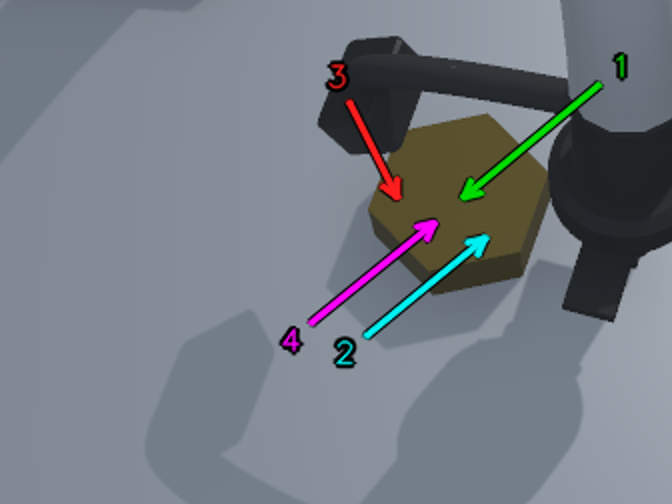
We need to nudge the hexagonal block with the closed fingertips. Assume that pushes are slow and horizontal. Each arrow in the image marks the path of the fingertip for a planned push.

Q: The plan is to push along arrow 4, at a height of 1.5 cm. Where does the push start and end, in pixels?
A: From (311, 322) to (434, 223)

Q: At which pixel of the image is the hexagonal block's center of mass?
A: (460, 204)

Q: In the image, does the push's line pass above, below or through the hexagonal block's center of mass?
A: Through it

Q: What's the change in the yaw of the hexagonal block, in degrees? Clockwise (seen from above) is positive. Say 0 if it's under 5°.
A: 0
